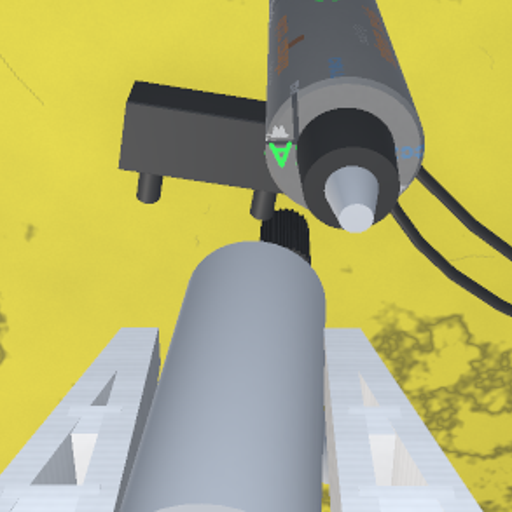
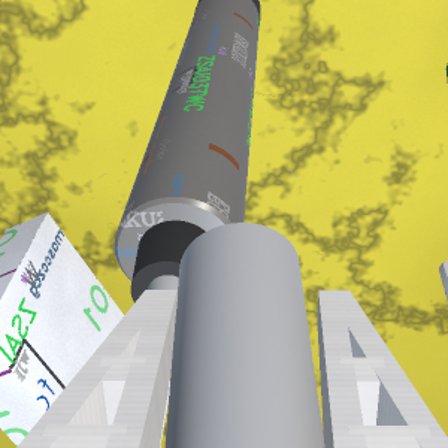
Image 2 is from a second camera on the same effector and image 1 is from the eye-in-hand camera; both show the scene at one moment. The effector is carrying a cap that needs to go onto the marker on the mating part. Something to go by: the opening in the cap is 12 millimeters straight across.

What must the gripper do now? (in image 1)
Swing the cap's rear end 4.0° right and 4.3° away from the camera, pivoting on its leading end. Move the cap 11 mm right and 9 mm towards the camera. Then slide it straight on.
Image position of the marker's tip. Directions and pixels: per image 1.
(356, 218)
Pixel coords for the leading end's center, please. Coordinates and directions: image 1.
(256, 299)
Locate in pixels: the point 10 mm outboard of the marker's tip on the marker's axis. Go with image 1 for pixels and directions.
(367, 285)
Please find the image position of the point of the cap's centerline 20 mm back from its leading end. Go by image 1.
(230, 460)
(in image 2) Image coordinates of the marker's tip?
(162, 322)
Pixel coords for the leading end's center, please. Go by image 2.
(239, 267)
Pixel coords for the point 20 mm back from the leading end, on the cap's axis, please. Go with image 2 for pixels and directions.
(244, 427)
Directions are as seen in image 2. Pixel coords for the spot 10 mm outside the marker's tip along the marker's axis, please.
(148, 390)
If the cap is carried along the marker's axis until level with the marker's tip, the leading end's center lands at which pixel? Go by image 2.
(240, 262)
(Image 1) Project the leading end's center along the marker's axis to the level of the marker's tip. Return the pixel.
(256, 294)
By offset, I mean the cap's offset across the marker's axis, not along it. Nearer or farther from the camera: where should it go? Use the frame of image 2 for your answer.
farther
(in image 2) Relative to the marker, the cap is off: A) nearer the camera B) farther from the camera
A
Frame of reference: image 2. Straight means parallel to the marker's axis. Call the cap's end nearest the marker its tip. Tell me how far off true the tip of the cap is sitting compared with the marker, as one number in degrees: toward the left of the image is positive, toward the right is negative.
4.8°
